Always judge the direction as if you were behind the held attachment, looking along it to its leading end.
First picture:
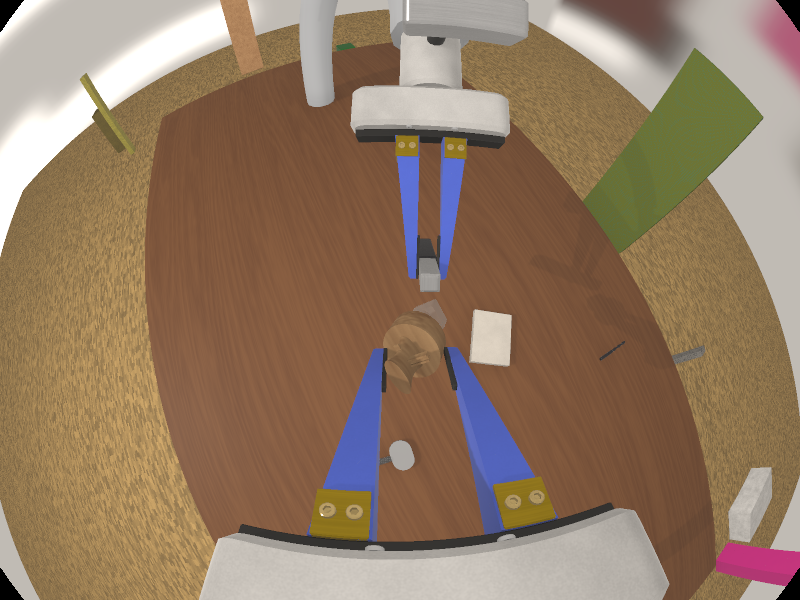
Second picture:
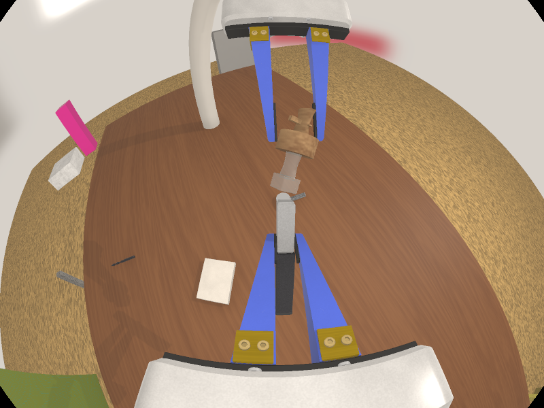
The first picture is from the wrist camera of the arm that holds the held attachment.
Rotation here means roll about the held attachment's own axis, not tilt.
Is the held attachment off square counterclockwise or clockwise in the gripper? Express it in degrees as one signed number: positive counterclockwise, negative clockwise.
+31
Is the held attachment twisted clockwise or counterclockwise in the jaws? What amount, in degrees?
Counterclockwise, 31°
